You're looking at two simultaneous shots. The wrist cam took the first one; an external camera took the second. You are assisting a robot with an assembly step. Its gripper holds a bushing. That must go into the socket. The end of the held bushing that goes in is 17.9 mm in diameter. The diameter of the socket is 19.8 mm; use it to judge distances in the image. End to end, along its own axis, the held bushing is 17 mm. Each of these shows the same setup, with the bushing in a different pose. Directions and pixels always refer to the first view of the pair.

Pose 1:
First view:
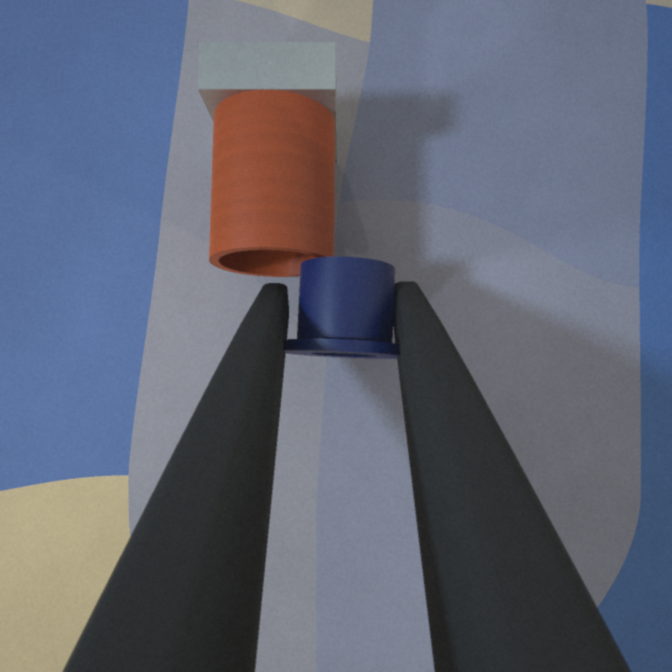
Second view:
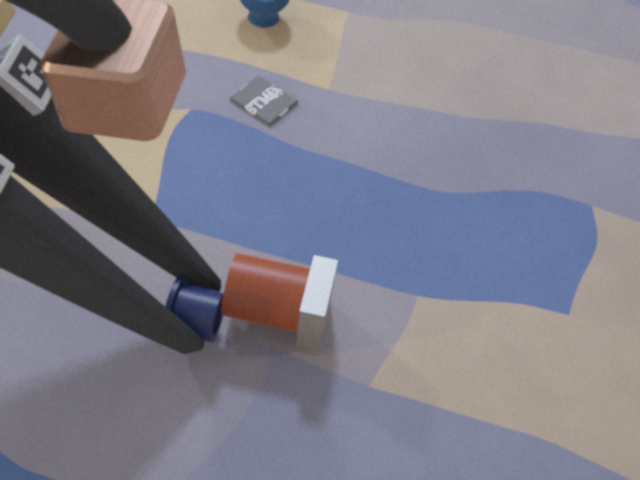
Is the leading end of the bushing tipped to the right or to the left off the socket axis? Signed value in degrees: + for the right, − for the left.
2
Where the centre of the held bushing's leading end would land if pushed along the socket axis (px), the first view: [347, 265]
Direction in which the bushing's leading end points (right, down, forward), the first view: [0.05, -1.00, 0.08]

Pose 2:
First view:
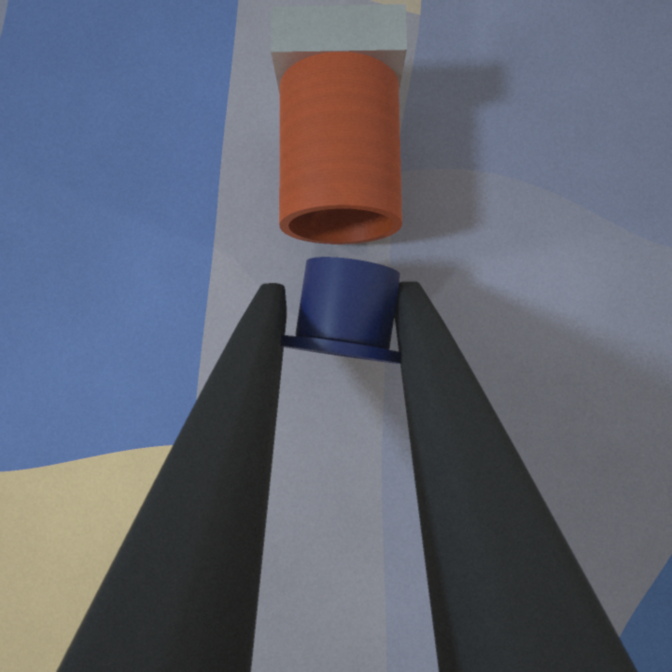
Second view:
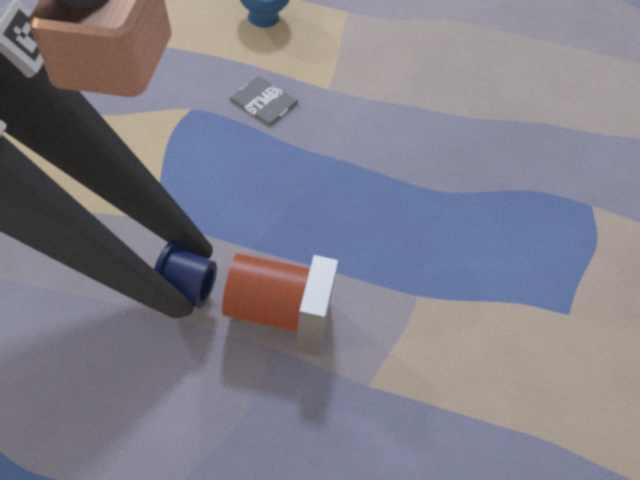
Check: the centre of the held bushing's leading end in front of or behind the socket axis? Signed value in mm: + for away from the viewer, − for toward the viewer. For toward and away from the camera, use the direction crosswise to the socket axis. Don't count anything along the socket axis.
0
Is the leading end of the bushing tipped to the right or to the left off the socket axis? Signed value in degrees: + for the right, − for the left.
9
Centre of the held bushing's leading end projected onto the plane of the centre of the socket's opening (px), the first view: [352, 227]
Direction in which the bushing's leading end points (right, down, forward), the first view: [0.14, -0.99, 0.05]
